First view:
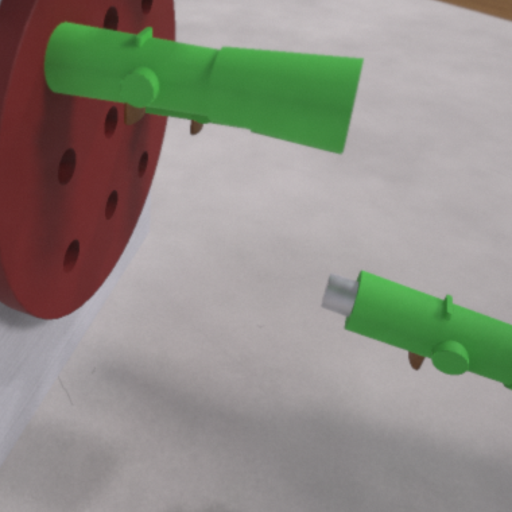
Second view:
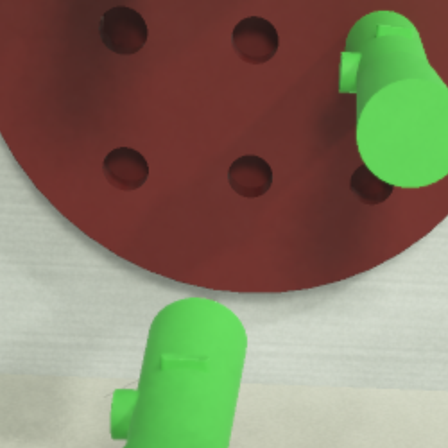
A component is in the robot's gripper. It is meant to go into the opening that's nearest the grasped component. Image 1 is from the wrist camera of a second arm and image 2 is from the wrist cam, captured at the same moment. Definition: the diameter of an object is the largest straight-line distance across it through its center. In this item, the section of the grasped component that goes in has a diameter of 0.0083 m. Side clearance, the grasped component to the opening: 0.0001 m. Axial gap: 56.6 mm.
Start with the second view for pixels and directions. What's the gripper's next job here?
Tilt the component's tail end 4° towards the camera, pivoting on its leading end. Move the component 5.0 mm right and 4.0 mm towards the camera. Then slide it straight in.
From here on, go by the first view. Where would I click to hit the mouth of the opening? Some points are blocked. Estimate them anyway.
(111, 204)
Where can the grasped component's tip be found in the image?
(325, 289)
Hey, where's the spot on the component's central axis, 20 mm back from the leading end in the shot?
(421, 323)
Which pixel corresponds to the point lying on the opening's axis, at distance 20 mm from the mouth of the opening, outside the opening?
(181, 223)
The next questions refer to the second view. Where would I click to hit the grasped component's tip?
(202, 320)
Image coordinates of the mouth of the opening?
(250, 176)
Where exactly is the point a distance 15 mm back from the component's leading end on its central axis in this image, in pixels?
(191, 374)
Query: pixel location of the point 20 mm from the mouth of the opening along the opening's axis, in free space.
(247, 213)
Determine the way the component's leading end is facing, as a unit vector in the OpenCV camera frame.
[-0.05, -0.51, 0.86]
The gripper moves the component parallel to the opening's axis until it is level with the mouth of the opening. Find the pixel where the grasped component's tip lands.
(221, 192)
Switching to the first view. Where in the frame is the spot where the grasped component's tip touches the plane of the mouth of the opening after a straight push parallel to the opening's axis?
(103, 226)
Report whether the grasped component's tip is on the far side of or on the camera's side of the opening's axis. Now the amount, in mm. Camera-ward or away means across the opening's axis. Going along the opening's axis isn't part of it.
1.9 mm to the camera's side
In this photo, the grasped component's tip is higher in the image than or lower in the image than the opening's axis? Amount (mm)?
6.1 mm lower
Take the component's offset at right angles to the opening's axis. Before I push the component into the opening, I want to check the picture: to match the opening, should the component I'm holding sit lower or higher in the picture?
higher
